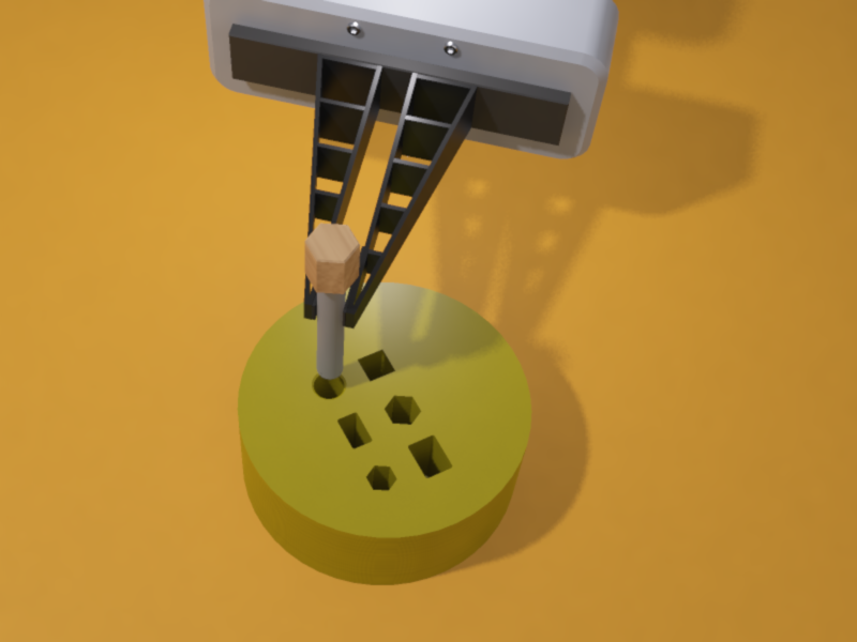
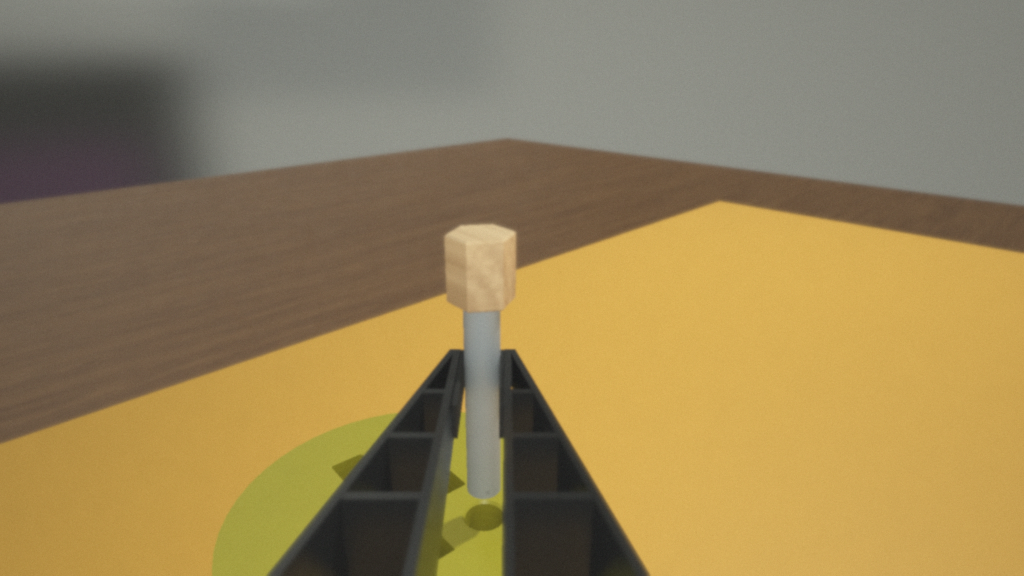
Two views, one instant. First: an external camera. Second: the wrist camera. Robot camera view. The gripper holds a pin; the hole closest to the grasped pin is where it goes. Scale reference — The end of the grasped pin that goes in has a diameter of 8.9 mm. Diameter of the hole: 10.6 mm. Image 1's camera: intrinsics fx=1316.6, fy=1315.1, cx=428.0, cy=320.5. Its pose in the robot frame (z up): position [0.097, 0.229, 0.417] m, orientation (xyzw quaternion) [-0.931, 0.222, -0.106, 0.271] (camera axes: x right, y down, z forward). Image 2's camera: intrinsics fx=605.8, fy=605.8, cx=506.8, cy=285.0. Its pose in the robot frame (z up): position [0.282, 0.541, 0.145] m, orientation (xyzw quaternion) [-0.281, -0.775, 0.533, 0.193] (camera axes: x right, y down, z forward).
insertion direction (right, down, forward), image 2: [0.00, 0.93, 0.36]
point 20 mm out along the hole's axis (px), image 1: (329, 353)
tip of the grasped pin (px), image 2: (483, 487)
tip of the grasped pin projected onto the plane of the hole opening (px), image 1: (329, 382)
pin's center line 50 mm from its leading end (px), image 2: (481, 315)
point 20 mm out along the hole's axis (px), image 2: (483, 454)
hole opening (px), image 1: (329, 384)
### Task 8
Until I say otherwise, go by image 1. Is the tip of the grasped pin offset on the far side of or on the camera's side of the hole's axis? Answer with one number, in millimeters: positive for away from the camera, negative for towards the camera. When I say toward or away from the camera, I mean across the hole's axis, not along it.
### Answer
0.8
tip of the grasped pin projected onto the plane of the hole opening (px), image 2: (484, 517)
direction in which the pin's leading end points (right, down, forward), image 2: [0.00, 0.93, 0.36]
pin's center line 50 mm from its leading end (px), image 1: (331, 282)
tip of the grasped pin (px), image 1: (329, 367)
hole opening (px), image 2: (484, 515)
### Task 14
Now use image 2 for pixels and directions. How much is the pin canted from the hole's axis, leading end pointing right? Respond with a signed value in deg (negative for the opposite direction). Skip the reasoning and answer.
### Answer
0
